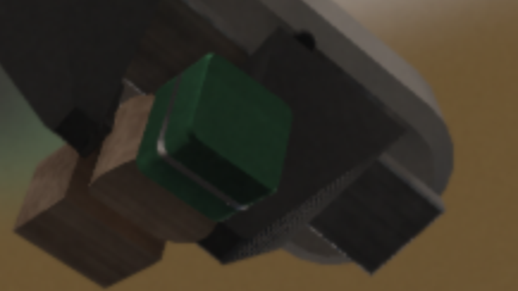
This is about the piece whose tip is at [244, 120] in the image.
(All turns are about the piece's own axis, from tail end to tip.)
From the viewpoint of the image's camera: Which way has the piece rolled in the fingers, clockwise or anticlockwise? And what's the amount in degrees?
Anticlockwise, 9°

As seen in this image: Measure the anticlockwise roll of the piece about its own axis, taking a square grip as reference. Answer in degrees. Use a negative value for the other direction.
+9

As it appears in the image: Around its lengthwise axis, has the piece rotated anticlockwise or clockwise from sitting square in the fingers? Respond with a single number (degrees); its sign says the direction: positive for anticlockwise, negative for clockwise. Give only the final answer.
+9
